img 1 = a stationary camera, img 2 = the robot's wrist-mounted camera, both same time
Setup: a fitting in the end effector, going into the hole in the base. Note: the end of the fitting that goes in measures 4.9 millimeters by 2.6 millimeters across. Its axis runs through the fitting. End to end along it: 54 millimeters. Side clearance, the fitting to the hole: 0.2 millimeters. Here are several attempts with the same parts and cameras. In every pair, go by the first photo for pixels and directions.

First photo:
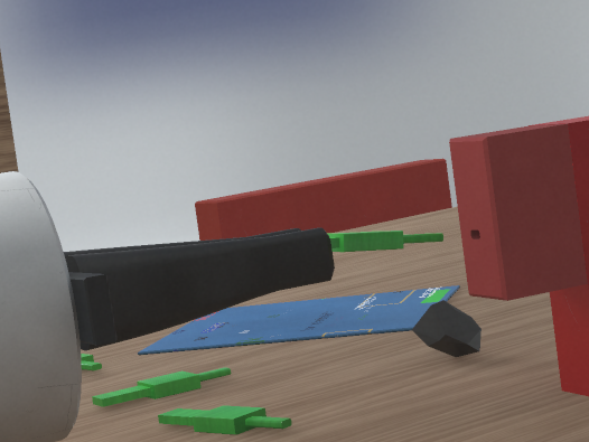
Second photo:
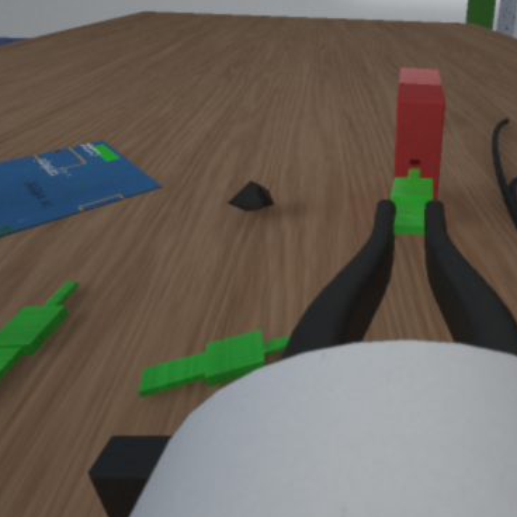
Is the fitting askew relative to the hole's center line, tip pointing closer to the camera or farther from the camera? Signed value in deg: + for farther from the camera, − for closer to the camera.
-2
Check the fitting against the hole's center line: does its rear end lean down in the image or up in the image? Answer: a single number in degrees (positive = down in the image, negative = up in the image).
-7
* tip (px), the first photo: (439, 237)
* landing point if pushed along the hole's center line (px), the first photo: (474, 230)
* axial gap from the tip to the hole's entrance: 12.0 mm

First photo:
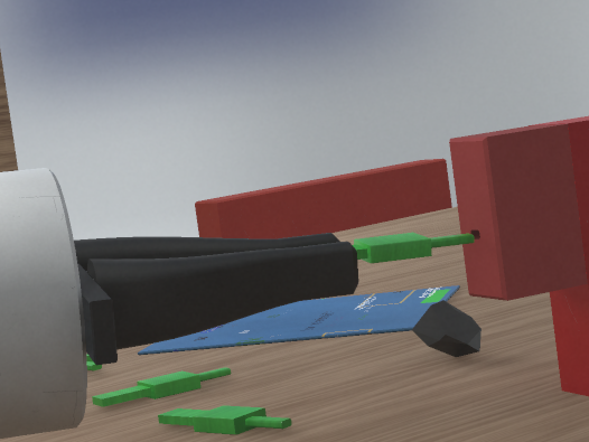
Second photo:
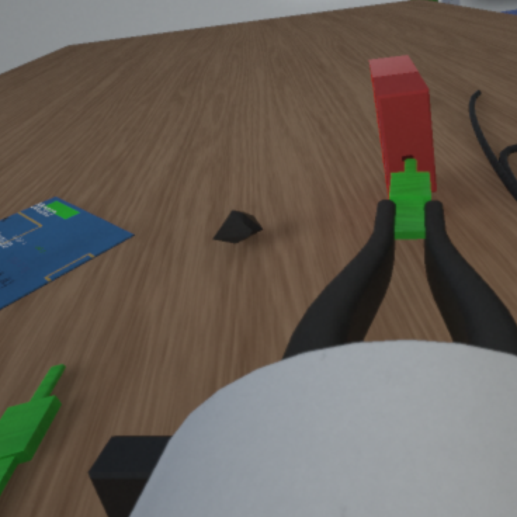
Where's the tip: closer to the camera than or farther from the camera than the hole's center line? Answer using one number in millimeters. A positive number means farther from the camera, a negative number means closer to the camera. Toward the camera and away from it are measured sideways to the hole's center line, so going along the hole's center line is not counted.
-0.9
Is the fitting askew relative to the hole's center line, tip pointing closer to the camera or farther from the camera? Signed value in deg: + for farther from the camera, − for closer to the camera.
-8
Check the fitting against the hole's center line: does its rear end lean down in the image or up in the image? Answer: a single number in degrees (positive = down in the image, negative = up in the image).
-4
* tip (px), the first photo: (471, 238)
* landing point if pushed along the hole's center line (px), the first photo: (477, 236)
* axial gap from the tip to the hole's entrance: 2.2 mm

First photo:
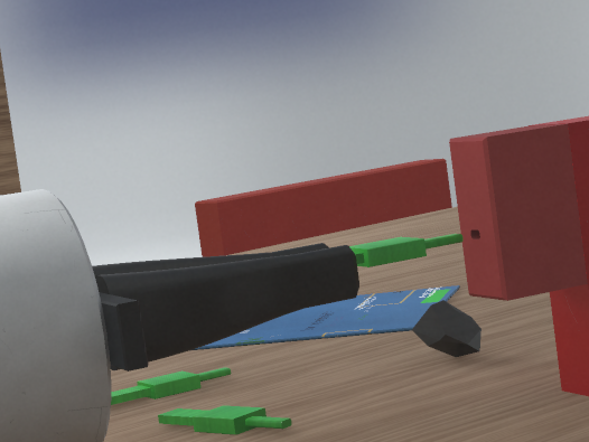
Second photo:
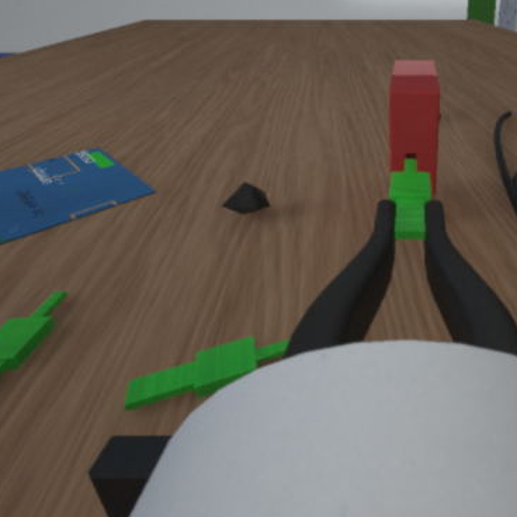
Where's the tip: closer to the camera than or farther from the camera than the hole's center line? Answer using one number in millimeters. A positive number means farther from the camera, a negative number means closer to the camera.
0.0
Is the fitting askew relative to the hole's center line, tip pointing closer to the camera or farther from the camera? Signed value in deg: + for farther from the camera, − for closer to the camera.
0
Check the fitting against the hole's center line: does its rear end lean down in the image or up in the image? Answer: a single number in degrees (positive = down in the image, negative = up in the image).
0
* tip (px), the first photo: (458, 237)
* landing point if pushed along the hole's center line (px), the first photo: (475, 234)
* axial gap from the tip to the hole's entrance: 5.7 mm

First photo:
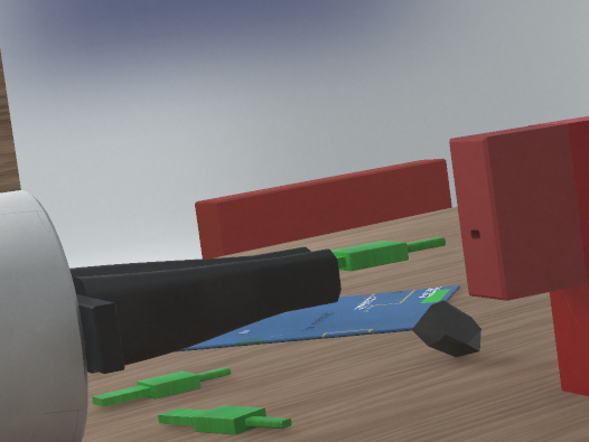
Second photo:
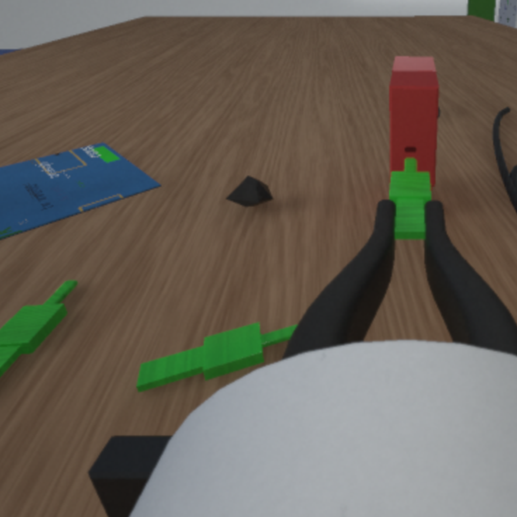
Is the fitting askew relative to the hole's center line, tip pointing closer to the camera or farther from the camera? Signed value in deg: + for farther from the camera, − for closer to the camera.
0
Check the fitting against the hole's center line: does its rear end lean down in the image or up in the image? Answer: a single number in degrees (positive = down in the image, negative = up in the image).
0
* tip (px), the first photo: (441, 241)
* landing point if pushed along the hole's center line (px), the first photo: (475, 235)
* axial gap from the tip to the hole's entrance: 11.7 mm
